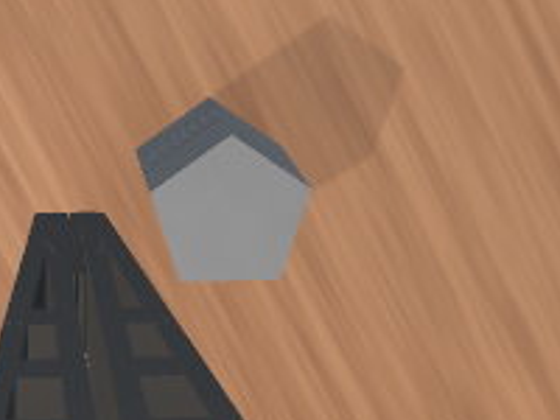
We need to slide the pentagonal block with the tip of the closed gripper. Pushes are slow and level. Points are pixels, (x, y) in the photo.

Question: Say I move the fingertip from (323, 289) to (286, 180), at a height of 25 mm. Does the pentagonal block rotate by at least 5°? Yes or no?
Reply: Yes
